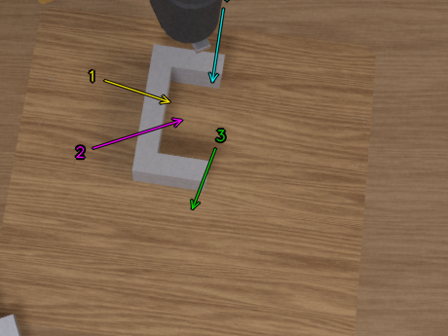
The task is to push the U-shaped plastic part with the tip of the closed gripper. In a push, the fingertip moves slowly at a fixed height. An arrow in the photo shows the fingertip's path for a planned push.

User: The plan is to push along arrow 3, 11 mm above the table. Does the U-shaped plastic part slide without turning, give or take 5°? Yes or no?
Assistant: No
